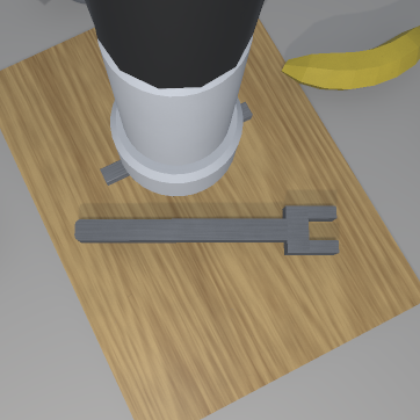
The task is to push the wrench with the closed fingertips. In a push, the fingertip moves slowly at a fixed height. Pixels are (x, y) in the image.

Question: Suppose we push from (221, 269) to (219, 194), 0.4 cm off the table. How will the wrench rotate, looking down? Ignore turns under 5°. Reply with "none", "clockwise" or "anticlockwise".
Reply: anticlockwise
